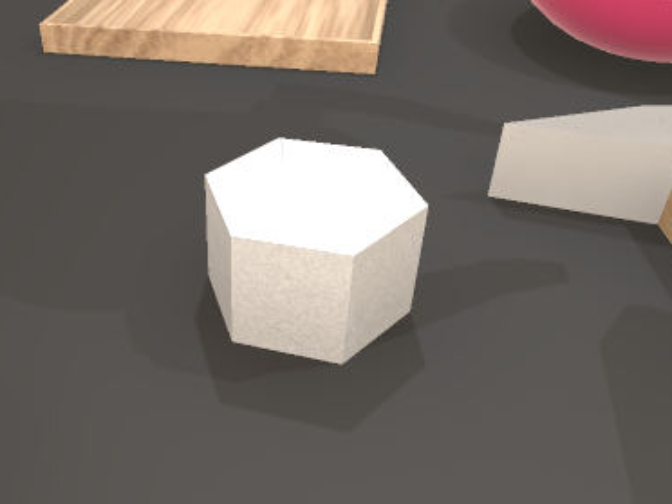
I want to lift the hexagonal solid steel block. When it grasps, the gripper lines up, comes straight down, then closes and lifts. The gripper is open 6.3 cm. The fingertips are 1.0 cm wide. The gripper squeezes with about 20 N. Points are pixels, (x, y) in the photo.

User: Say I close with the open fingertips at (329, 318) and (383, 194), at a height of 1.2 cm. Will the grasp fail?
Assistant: Yes
